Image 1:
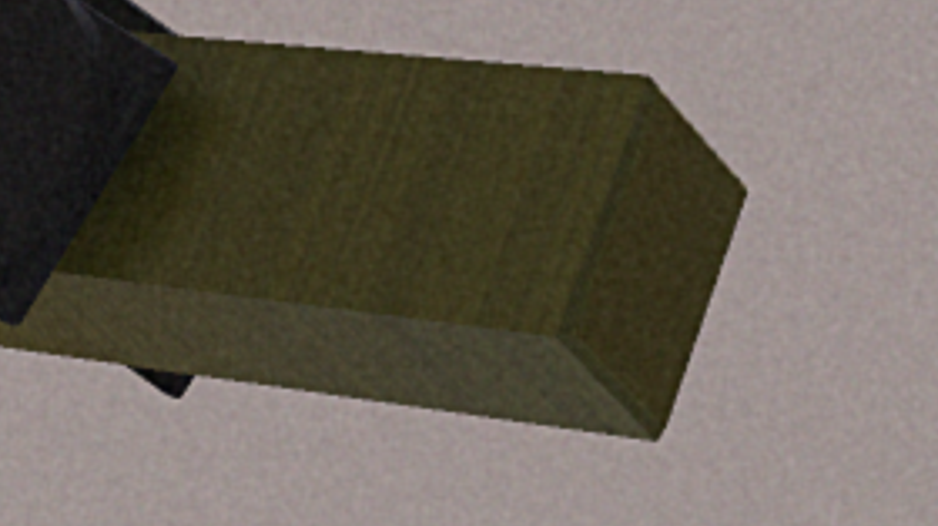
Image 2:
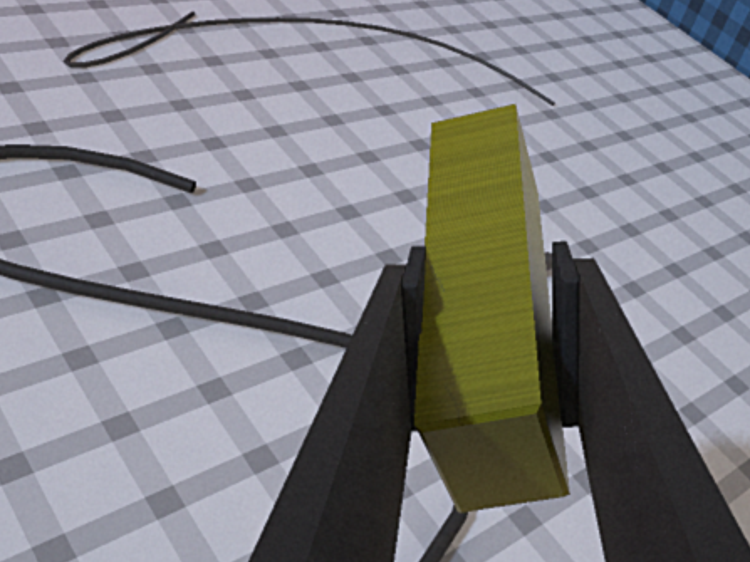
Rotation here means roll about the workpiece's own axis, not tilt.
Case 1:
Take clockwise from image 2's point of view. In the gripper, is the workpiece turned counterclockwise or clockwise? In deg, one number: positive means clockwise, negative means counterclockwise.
-12
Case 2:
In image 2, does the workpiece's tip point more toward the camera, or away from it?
Away
